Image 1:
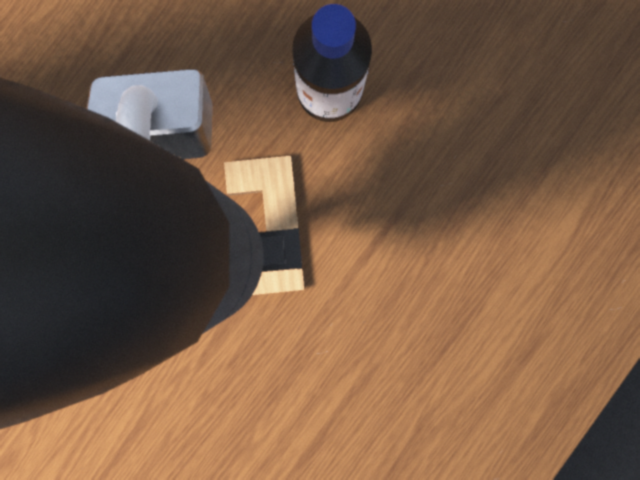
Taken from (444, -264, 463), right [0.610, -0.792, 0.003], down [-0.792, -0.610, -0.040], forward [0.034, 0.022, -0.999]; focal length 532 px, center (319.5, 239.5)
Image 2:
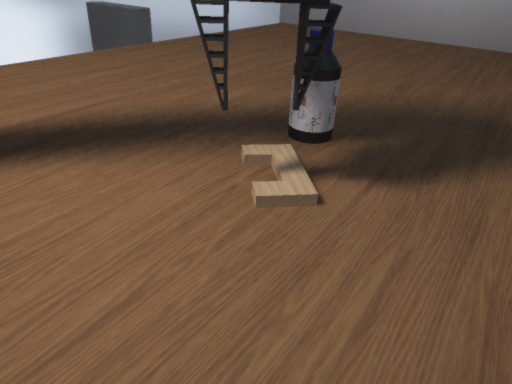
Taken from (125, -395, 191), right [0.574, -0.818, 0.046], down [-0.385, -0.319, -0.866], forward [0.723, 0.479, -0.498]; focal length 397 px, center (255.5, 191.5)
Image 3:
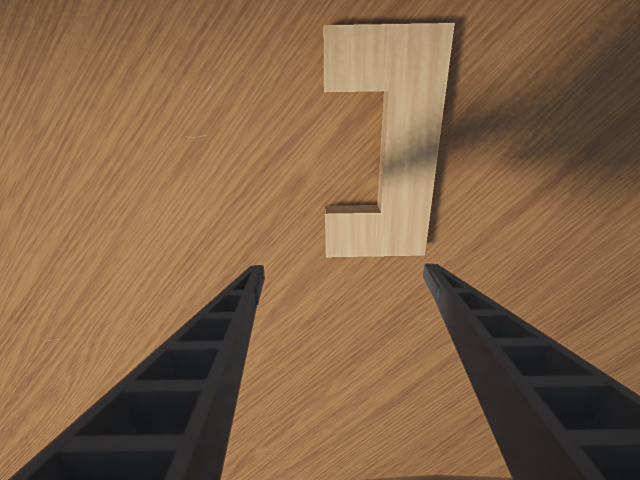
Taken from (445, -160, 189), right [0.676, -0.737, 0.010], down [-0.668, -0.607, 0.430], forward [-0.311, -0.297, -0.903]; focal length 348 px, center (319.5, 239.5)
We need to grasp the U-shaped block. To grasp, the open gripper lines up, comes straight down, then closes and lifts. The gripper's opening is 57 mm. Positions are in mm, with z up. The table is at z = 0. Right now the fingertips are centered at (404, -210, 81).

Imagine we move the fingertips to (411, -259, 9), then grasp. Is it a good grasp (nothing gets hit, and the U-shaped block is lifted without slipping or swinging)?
No.
